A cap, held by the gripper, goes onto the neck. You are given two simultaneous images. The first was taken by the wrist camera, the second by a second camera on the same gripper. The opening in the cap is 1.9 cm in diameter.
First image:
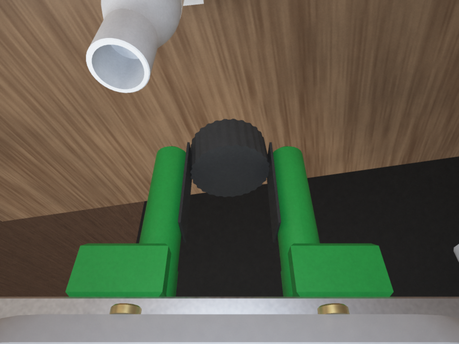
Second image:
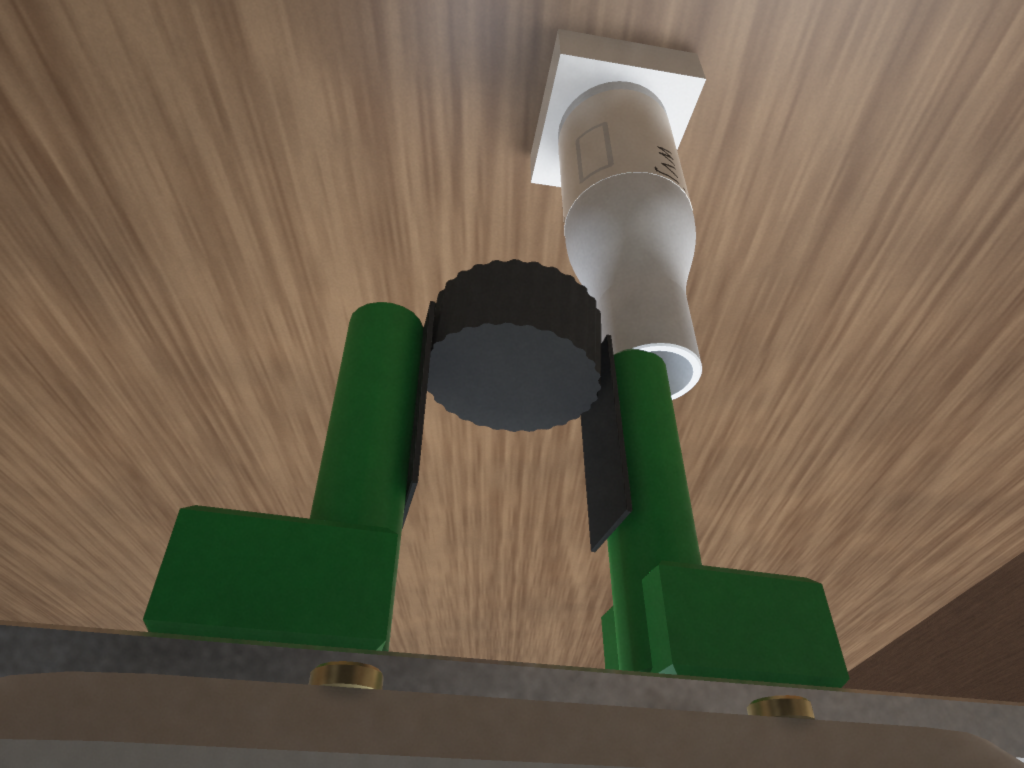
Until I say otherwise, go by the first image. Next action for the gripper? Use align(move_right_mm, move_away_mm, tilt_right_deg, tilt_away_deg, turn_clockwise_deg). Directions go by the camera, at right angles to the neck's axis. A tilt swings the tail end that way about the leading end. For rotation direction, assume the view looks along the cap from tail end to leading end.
align(-36.8, -11.7, -3, 4, 0)
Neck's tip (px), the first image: [118, 68]
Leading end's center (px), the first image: [227, 147]
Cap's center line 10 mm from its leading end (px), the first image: [230, 170]
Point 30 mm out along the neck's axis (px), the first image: [90, 141]
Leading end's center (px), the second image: [517, 321]
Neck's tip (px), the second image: [652, 376]
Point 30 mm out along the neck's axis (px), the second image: [676, 521]
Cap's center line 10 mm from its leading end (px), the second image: [511, 376]
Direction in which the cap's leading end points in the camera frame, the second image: [0.08, -0.80, 0.60]
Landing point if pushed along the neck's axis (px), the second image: [516, 261]
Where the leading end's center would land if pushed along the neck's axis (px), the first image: [227, 120]

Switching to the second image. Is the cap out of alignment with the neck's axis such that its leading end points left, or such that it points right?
Right

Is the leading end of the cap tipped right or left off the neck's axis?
Right
